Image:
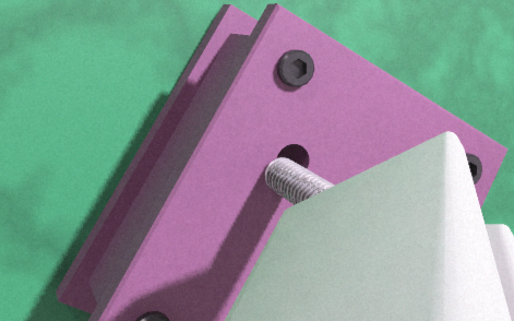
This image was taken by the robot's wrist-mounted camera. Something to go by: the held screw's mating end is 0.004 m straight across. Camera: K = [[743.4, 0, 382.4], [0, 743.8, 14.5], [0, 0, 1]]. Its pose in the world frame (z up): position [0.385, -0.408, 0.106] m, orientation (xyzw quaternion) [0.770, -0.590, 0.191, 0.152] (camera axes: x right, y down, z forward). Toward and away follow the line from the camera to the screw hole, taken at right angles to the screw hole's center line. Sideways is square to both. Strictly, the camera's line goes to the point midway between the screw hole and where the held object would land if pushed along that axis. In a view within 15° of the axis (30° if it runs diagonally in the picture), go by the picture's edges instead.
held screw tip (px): [279, 173]
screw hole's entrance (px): [292, 161]
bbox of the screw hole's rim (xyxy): [275, 143, 309, 179]
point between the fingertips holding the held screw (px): [399, 222]
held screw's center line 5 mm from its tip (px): [297, 184]
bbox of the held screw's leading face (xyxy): [264, 157, 295, 190]
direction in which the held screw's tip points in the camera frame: [-0.50, -0.06, 0.86]
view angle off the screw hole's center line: 24°
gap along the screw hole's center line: 0 mm
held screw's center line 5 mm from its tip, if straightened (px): [295, 182]
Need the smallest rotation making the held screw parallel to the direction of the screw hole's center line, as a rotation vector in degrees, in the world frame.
[-2, 2, 0]
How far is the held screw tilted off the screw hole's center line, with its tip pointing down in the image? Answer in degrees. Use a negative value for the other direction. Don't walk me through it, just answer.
-1
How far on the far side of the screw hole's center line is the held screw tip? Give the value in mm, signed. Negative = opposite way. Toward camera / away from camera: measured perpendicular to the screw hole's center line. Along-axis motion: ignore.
-1
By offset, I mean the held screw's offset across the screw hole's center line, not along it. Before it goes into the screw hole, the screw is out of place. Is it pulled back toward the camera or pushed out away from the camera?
Pulled back
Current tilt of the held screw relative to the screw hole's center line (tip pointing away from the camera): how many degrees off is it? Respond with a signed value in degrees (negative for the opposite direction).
-3
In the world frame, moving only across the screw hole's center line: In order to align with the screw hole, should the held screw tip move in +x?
yes
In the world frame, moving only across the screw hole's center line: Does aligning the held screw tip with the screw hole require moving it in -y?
yes
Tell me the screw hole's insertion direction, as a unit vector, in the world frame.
[0.00, 0.00, -1.00]
